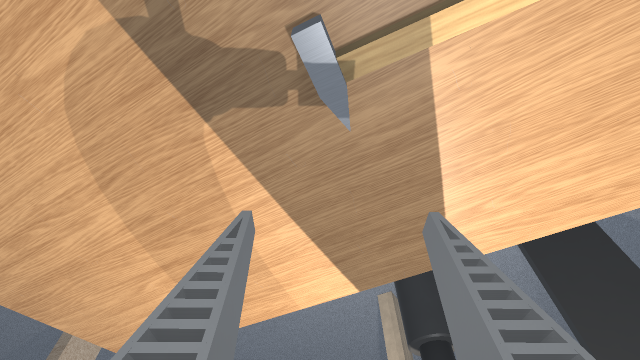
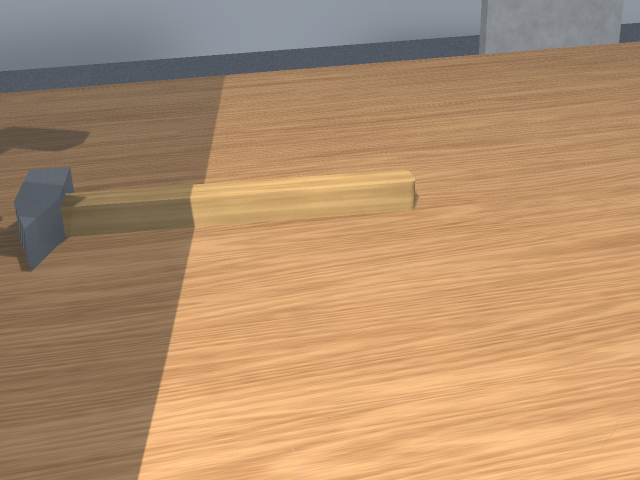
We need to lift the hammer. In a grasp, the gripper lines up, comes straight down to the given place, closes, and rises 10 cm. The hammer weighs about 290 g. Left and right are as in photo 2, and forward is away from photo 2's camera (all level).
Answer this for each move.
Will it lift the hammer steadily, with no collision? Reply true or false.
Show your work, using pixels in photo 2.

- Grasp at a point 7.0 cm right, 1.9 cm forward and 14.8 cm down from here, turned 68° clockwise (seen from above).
Open fingertips: (182, 184) and (175, 235)
Their height above the table: 0.7 cm
Way in: clear.
The fingers overlap it by 0.9 cm from their tips.
Width at the pads: 2.0 cm
Once gripped, the pads press on it head-on.
Weight: about 290 g
Center of mass: (69, 208), 5.7 cm horizontally from the middle of where it's gripped
The pads can hold that.
Answer: true
